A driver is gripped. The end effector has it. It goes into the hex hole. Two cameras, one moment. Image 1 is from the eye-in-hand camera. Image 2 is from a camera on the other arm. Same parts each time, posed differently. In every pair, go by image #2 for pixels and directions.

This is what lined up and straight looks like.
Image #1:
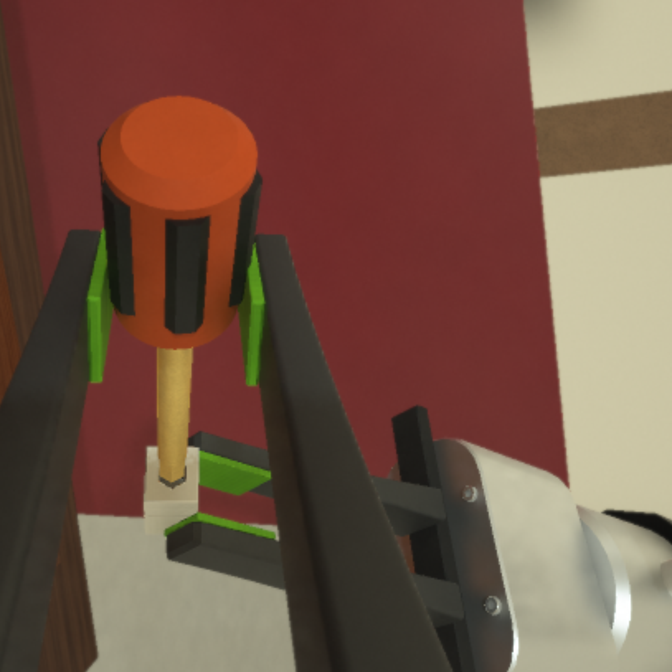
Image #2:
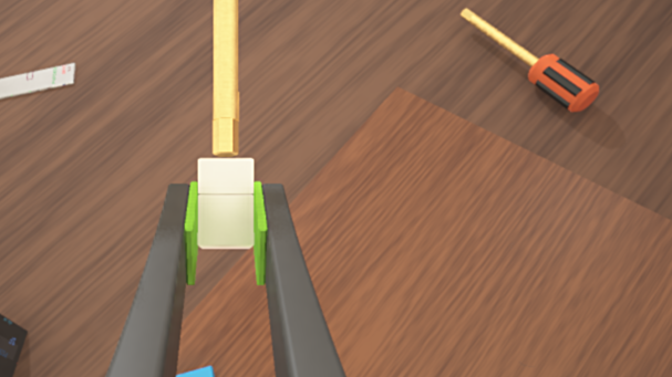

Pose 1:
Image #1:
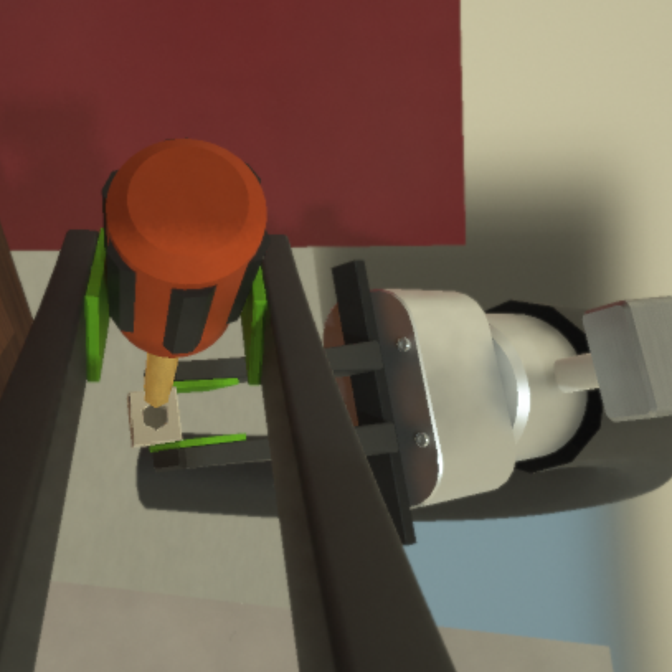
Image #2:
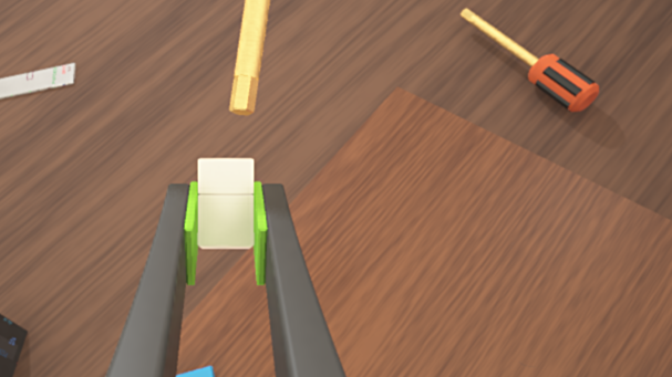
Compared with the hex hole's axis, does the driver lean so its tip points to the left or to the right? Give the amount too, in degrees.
Left, 8.3 deg
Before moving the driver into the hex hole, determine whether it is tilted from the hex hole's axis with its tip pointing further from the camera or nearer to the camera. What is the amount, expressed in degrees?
0.0 deg
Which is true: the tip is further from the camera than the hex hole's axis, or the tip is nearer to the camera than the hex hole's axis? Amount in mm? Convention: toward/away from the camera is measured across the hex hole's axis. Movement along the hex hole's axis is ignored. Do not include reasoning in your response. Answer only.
0.0 mm
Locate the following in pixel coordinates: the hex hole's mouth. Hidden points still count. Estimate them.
(225, 163)
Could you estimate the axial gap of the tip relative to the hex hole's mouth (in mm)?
14.8 mm

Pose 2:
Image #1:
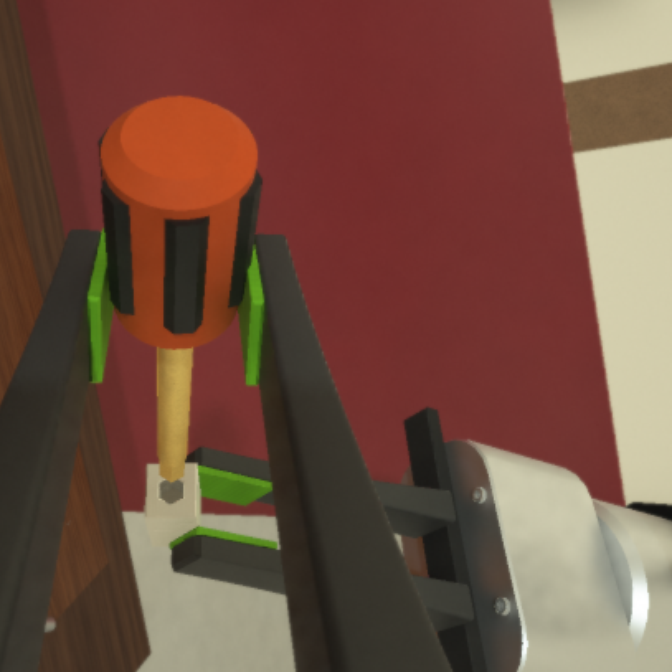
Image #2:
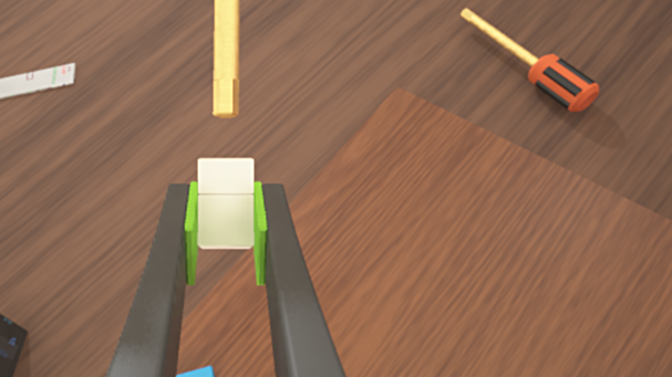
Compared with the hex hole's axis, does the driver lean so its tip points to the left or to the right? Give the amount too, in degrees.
Left, 0.7 deg
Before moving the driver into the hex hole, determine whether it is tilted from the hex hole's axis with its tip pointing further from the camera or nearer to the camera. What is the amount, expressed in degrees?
Further, 4.8 deg
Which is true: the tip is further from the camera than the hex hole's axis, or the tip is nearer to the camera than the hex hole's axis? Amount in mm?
Nearer, 1.3 mm
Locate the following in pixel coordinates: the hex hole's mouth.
(225, 163)
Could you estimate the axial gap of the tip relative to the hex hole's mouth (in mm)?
13.4 mm

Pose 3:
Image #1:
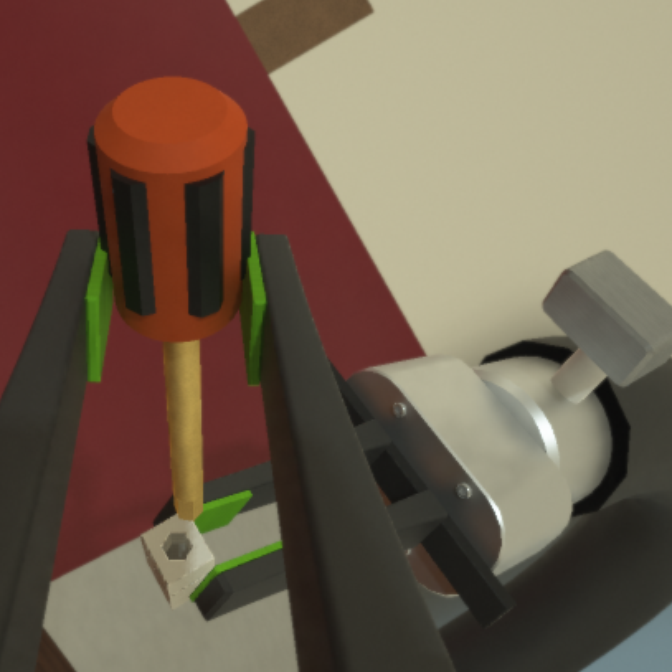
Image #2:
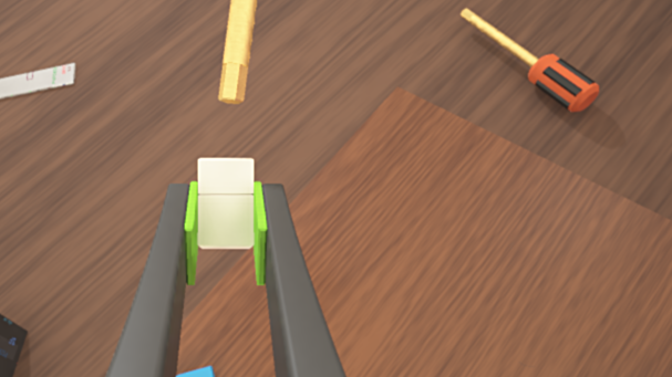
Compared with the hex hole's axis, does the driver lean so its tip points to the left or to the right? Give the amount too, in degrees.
Left, 7.4 deg
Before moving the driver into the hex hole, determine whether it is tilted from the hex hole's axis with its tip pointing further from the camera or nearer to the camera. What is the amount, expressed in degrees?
Further, 5.1 deg
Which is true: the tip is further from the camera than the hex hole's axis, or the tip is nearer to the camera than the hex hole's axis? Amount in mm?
Nearer, 5.1 mm
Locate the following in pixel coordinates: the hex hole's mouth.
(225, 163)
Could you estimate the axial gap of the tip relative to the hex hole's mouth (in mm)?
16.5 mm
